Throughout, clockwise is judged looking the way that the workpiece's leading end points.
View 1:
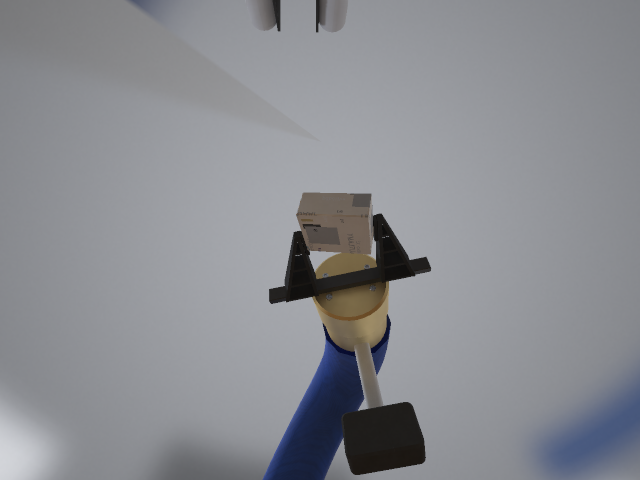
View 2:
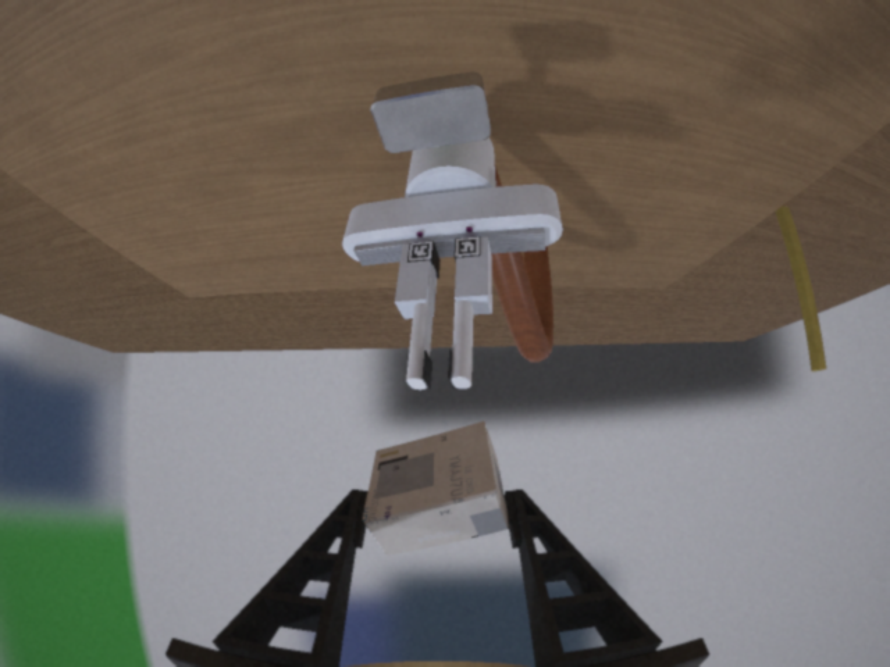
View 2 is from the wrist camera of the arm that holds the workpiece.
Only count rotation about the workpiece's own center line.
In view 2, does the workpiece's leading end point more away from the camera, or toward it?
away
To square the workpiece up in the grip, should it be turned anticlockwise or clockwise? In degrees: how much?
clockwise, 19 degrees
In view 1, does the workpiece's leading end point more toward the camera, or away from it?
toward
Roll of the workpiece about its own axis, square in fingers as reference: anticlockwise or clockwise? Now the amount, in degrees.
anticlockwise, 19 degrees
